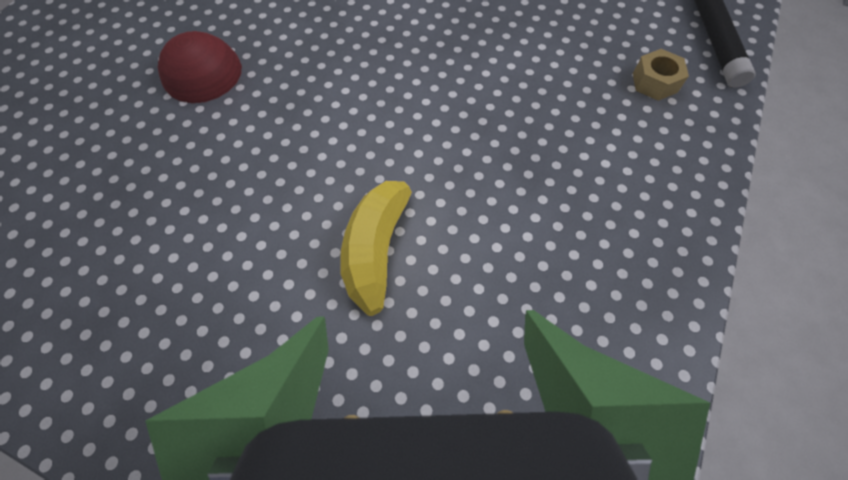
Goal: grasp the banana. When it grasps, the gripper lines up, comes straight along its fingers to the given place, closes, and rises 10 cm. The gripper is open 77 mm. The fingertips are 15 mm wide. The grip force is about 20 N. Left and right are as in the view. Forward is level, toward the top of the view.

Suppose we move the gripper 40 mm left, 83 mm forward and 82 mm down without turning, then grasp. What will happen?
It's held firmly, and lifts cleanly.

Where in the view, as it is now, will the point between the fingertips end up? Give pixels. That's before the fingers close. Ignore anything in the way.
(363, 235)

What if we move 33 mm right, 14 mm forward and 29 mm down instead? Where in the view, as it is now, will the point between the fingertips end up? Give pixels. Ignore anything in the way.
(497, 316)

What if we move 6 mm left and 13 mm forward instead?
(412, 297)

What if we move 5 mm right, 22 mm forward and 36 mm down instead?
(436, 305)

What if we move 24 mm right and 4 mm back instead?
(489, 339)

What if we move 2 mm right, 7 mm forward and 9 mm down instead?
(430, 319)

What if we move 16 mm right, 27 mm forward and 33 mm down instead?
(459, 293)

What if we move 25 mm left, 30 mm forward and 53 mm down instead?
(378, 299)

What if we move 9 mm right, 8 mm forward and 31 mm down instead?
(445, 331)
